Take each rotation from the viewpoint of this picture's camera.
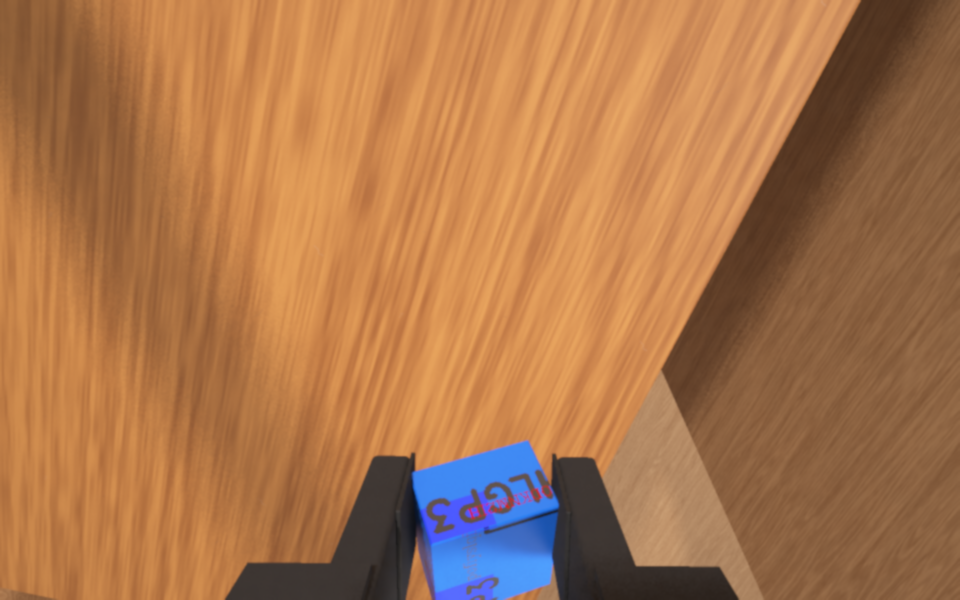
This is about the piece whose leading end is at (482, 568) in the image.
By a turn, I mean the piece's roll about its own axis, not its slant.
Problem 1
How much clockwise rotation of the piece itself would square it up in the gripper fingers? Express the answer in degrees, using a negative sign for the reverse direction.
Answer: 19
